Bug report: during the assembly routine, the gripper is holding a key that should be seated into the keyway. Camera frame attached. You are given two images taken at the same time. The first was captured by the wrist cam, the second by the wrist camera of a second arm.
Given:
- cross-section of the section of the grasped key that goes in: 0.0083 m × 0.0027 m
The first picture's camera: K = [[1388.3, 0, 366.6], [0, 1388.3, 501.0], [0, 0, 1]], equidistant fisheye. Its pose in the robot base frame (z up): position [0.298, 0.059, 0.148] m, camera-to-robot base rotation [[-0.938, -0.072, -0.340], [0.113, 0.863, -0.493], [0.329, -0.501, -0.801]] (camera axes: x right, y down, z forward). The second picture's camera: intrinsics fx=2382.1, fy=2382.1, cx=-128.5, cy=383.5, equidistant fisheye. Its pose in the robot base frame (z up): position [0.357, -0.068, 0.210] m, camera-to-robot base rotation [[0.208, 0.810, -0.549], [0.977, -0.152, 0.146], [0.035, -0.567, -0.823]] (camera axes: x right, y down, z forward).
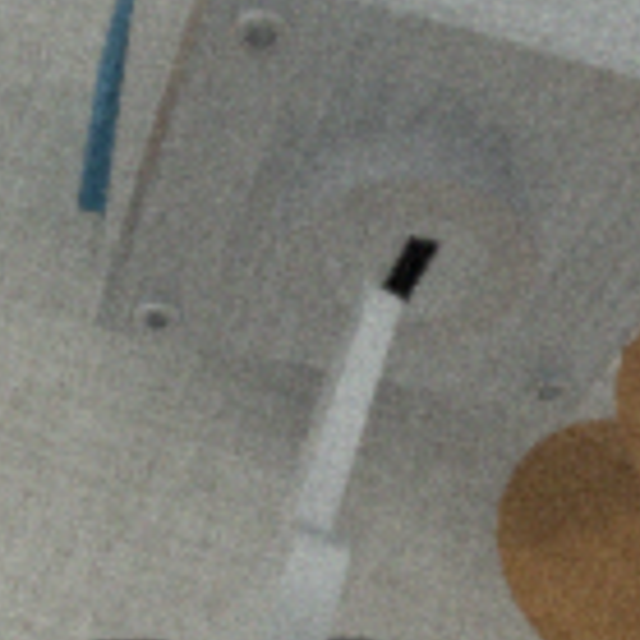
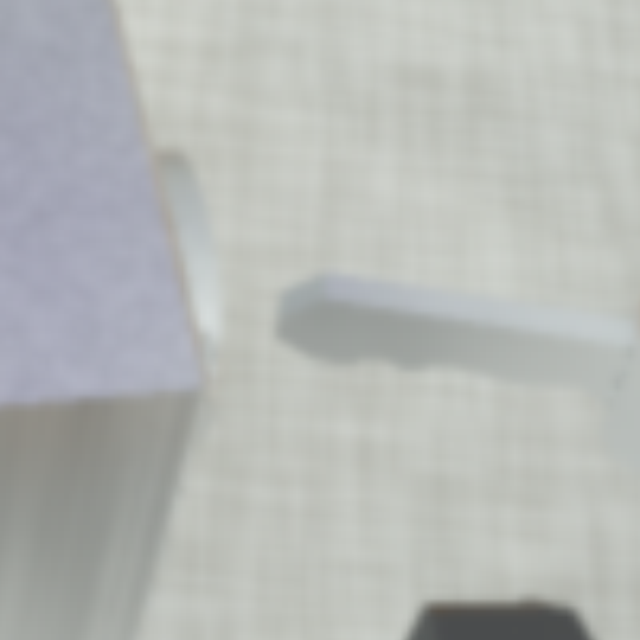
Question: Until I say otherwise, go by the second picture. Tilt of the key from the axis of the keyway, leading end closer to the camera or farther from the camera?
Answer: Farther
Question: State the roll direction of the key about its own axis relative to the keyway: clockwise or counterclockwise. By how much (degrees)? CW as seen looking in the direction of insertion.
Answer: Clockwise, 3°
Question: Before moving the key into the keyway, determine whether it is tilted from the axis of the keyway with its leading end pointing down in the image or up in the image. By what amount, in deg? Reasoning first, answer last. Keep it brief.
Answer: Leading end at (277, 314)
20 mm back along its center line: (531, 353)
If it were straight, that would be at (520, 295)
The difference has a component of 57.8 px down in the image
At about 12.9 px/mm, that's 57.8 / 12.9 = 4.5 mm
Its rear end leans asin(4.5 / 20) = 13° that way, so its leading end points up in the image
So: Up, 13°
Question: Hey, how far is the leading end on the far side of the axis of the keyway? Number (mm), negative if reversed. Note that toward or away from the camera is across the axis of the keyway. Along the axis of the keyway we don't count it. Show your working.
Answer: The second picture: leading end at (277, 314), keyway at (184, 296)
The first picture: leading end at (376, 298), keyway at (408, 269)
Let g be the gap along the axis, d the offset away from the second picture's camera, and s the offset downward in the second picture
s ≈ 1.9 mm
In the second picture it looks 7.0 mm out along the axis: 0.97 g - 0.23 d = 7.0
In the first picture it looks 2.2 mm out along the axis: 0.76 g + 0.64 d + 0.14 s = 2.2
Solving: g = 6.2 mm, d = -4.3 mm
So: -4.3
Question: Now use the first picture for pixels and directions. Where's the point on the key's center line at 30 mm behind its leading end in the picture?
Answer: (276, 598)
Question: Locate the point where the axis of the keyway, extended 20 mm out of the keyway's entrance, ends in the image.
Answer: (420, 463)
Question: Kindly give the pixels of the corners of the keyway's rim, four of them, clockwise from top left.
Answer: (410, 234), (442, 241), (406, 303), (375, 297)
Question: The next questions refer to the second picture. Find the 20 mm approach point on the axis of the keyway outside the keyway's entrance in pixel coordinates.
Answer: (427, 278)
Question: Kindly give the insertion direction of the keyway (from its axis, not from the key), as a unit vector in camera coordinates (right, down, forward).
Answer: [-0.99, 0.08, -0.10]
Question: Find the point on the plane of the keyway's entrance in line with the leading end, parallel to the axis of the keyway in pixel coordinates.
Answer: (199, 320)
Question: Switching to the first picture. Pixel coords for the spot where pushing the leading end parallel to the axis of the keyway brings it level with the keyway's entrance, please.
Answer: (373, 242)
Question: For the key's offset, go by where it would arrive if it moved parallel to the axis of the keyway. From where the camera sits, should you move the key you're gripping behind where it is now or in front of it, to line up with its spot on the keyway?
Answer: Behind
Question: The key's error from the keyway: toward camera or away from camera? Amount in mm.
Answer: Toward camera, 3.7 mm.
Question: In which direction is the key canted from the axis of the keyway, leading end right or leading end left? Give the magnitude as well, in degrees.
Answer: Right, 15°
